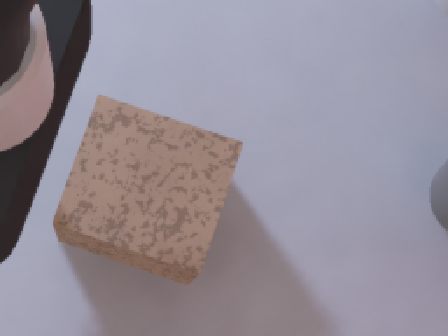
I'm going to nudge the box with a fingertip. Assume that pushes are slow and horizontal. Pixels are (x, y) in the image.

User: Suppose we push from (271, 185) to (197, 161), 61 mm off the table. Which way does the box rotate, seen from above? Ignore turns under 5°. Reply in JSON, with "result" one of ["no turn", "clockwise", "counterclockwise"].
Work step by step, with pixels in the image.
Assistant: In the image, it goes mostly left.
The center of mass is at (145, 194). Projected to the push's height, it's at (146, 188).
The push's line passes above the center of mass.
Pushing left, above the center of mass, turns it counterclockwise.
Answer: {"result": "counterclockwise"}
